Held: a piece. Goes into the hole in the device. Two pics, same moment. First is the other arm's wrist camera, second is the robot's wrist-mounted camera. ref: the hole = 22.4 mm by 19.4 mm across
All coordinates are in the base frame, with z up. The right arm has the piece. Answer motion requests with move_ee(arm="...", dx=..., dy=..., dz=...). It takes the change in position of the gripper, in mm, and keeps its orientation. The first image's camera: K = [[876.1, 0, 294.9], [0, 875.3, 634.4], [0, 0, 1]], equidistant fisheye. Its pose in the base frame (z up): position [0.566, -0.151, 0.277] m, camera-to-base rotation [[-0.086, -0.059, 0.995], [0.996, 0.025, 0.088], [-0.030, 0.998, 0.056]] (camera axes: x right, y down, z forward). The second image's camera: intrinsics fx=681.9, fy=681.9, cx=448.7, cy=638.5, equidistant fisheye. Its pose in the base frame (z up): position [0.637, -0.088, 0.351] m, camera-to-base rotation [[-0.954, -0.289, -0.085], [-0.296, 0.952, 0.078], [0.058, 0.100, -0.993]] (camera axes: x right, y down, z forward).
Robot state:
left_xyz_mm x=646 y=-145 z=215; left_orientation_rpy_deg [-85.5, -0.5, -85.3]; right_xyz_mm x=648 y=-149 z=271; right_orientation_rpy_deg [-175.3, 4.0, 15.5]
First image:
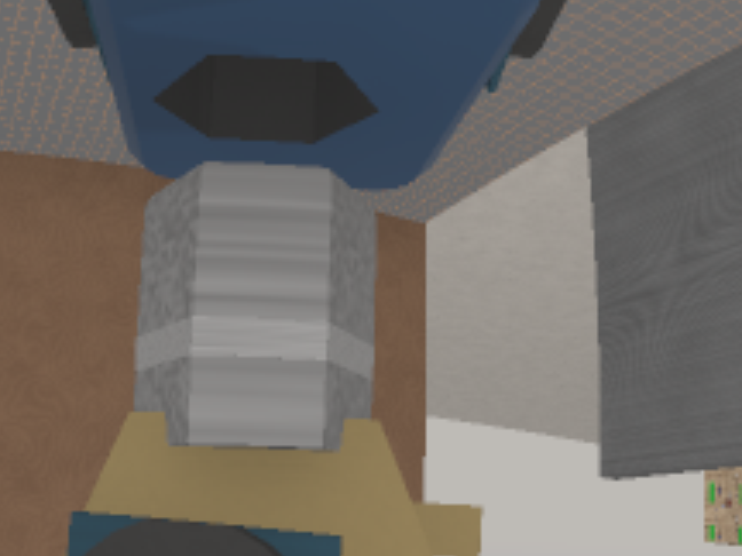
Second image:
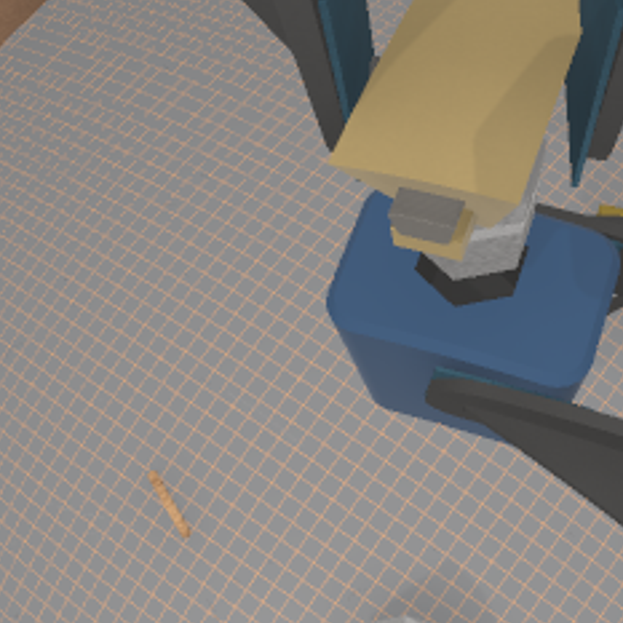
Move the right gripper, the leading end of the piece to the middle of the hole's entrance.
move_ee(arm="right", dx=-1, dy=0, dz=-11)
